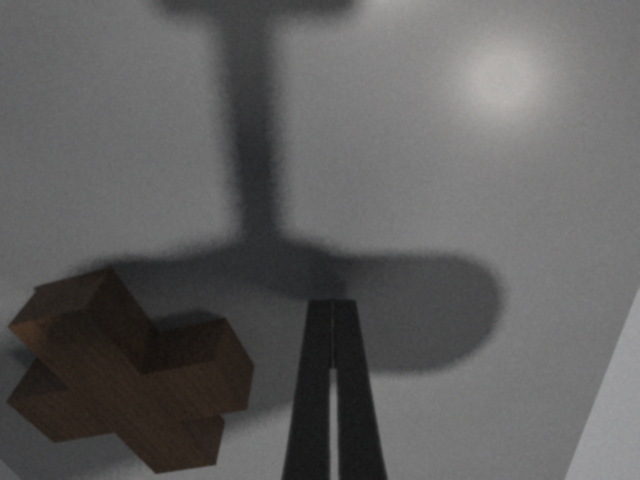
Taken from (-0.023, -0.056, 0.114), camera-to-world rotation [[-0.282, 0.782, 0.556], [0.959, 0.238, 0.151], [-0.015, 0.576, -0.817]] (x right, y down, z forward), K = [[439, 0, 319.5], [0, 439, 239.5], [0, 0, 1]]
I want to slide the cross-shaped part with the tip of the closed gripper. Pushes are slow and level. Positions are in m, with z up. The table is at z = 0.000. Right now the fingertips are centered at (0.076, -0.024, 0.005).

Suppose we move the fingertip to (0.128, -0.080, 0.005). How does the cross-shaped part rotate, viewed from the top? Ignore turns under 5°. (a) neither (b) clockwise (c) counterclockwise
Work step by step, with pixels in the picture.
The push goes from (332, 306) to (153, 368).
In the picture, it goes mostly left.
The center of mass is at (136, 382). Projected to the push's height, it's at (140, 373).
The push's line passes through the center of mass.
Pushing left, through the center of mass, slides it with almost no turn.
Answer: a

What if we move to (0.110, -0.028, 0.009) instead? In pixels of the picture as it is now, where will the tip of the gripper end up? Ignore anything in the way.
(294, 373)
